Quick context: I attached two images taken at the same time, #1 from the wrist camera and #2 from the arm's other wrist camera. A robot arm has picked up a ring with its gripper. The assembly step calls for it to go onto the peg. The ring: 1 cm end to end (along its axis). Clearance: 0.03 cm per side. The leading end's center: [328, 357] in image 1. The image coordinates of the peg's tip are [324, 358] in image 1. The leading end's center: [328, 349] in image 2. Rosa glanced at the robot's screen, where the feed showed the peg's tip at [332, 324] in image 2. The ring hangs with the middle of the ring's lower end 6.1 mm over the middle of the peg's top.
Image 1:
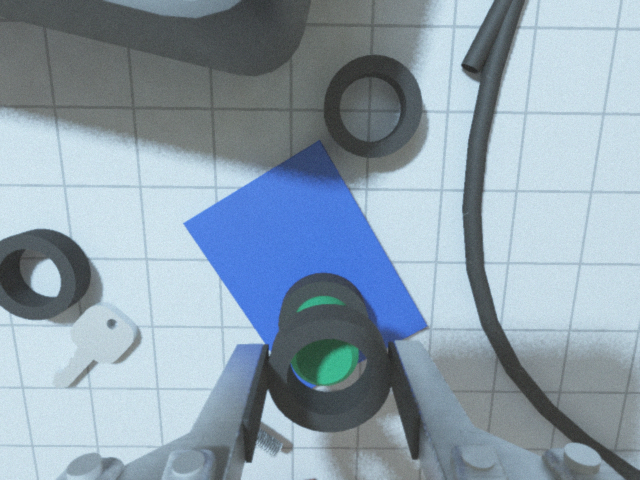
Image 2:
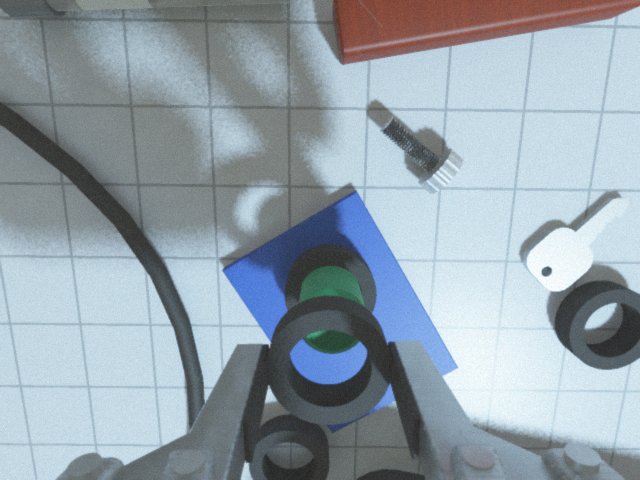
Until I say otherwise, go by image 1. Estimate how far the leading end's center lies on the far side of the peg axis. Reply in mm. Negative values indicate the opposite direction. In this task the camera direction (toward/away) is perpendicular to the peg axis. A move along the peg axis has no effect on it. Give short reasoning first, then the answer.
Image 1: leading end at [328, 357], peg at [324, 358]
Image 2: leading end at [328, 349], peg at [332, 324]
Let g be the gap along the axis, d the offset away from image 1's camera, and s the offset to the right in image 1
s ≈ 1.2 mm
In image 1 it looks -0.4 mm out along the axis: 0.49 g + 0.87 d - 0.01 s = -0.4
In image 2 it looks 6.0 mm out along the axis: 0.42 g - 0.91 d - 0.03 s = 6.0
Solving: g = 6.0 mm, d = -3.8 mm
Answer: -3.8
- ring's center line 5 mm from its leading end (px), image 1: [329, 367]
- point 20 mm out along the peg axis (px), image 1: [324, 403]
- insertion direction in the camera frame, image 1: [0.00, -0.22, 0.97]
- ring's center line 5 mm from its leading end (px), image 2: [328, 359]
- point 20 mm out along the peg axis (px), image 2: [334, 363]
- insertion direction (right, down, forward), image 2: [0.00, -0.22, 0.97]
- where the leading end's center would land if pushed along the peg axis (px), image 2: [328, 338]
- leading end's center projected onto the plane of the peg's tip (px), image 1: [328, 345]

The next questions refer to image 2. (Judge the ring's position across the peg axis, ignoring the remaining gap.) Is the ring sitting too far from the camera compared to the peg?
Yes

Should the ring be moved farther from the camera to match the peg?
No
